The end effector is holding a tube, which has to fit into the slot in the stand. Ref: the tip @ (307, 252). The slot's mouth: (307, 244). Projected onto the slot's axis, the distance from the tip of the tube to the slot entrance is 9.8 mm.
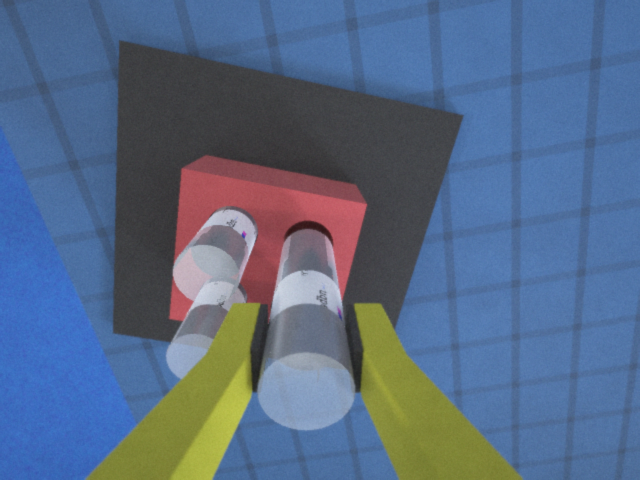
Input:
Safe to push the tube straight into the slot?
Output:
Yes. It's lined up and straight, so slide it straight in.

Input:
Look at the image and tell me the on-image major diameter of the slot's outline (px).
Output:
51

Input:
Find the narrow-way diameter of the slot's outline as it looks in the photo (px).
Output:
47

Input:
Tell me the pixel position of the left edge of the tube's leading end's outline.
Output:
(284, 252)

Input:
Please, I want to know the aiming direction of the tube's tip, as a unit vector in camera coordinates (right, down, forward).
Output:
[-0.01, -0.35, 0.94]

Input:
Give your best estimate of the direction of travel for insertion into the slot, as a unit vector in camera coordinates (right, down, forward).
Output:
[-0.01, -0.34, 0.94]

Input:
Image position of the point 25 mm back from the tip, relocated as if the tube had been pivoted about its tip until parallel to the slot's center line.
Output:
(307, 276)

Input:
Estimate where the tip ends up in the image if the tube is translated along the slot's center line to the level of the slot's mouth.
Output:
(307, 244)
